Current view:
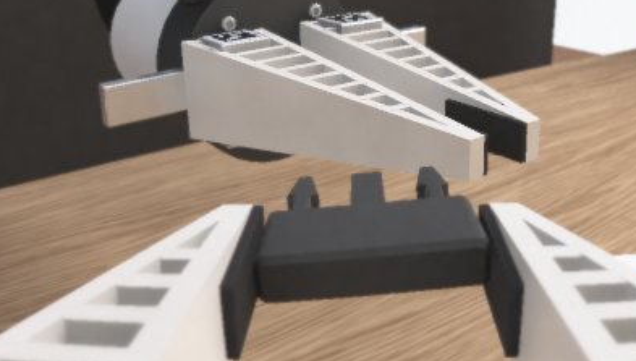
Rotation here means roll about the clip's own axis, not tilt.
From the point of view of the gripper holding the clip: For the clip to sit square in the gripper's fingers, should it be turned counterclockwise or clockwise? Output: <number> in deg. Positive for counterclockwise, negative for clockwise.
-4
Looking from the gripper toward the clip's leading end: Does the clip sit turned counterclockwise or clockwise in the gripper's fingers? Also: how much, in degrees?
Counterclockwise, 4°
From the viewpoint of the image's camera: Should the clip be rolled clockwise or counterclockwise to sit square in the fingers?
Clockwise
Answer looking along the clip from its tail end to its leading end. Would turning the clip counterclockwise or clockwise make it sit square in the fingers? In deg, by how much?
Clockwise, 4°
